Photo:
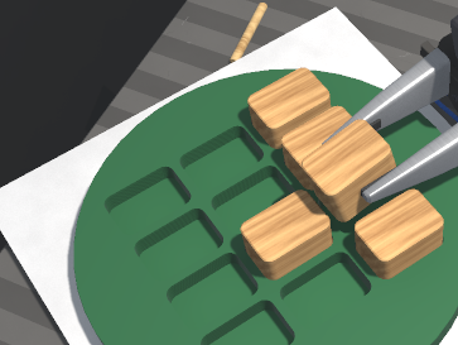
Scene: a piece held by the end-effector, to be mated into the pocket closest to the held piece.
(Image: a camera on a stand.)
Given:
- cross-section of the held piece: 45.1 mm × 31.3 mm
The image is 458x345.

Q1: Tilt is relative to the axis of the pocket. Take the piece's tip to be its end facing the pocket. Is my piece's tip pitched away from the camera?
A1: Yes.
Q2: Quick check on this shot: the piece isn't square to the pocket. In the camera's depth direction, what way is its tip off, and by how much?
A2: Away from the camera, 3.5°
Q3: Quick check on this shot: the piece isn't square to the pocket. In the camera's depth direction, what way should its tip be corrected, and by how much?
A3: Toward the camera, 3.5°
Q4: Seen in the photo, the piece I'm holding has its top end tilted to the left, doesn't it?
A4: Yes
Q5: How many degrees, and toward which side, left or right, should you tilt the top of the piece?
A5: 9.4 degrees, right
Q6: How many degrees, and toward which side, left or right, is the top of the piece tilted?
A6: 9.4 degrees, left
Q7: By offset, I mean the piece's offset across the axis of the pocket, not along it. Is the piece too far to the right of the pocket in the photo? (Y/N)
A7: N
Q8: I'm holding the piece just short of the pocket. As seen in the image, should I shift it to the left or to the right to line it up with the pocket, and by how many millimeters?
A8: To the right, 1.7 mm
